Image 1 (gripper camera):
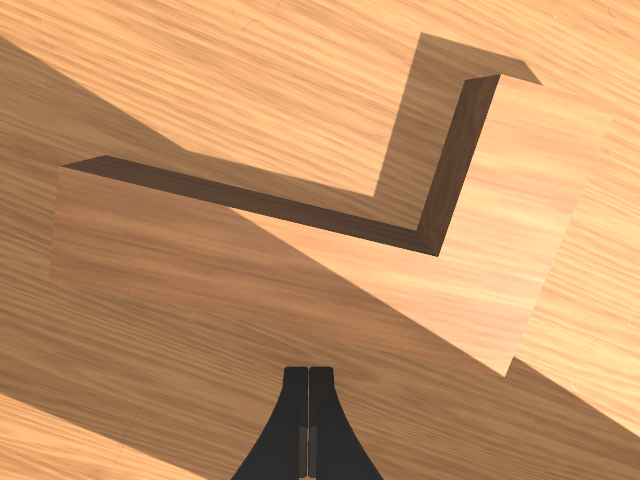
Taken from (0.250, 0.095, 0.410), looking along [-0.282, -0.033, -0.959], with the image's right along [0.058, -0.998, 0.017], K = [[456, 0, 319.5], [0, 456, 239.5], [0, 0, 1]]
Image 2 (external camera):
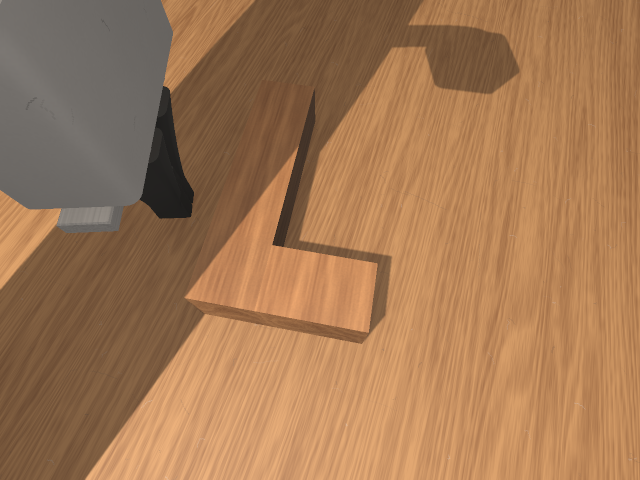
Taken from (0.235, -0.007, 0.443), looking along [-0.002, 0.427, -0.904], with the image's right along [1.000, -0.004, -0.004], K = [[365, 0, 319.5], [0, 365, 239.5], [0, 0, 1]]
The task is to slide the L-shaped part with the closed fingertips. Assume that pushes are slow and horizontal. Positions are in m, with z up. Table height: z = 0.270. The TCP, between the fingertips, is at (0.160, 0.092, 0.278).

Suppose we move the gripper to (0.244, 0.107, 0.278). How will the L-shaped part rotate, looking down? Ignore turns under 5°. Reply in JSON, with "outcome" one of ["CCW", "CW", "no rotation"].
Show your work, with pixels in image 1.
The push goes from (308, 388) to (267, 125).
In image 1, it goes mostly up.
The center of mass is at (352, 241). Projected to the push's height, it's at (351, 236).
The push's line passes left of the center of mass.
Pushing up, left of the center of mass, turns it clockwise.
Answer: {"outcome": "CW"}
